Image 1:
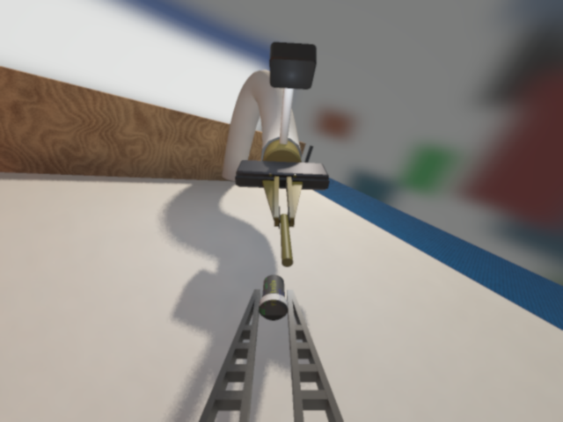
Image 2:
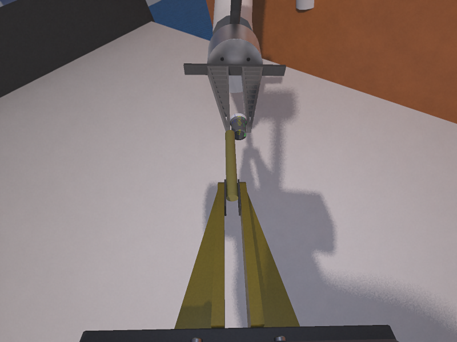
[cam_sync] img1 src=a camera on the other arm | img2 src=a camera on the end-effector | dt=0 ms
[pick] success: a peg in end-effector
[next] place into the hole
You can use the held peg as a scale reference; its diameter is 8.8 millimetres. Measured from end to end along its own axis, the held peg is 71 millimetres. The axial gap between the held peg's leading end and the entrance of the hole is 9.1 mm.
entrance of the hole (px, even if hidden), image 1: (273, 282)
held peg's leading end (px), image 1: (287, 262)
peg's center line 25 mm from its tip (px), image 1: (285, 242)
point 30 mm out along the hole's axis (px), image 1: (274, 257)
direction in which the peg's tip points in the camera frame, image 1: [0.02, 0.46, -0.89]
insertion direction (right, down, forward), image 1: [0.01, 0.41, -0.91]
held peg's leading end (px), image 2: (229, 133)
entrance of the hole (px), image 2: (239, 135)
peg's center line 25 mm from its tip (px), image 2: (230, 152)
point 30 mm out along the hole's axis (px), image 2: (240, 158)
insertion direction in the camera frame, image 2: [-0.02, -0.80, 0.60]
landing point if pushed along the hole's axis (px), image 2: (229, 126)
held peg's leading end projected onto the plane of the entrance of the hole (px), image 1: (288, 271)
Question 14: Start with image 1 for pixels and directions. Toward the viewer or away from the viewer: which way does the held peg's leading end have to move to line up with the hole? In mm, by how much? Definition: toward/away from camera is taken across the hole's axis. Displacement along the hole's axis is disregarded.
away, 10 mm
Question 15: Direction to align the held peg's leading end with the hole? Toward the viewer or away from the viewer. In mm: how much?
away, 10 mm
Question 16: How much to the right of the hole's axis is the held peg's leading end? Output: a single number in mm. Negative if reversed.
10
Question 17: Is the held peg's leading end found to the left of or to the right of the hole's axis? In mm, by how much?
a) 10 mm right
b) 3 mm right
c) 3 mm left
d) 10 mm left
a
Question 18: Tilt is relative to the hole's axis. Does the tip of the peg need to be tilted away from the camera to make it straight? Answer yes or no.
no
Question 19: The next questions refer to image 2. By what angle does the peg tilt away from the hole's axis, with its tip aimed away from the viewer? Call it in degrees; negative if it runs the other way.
3
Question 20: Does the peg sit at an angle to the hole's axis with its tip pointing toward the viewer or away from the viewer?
away
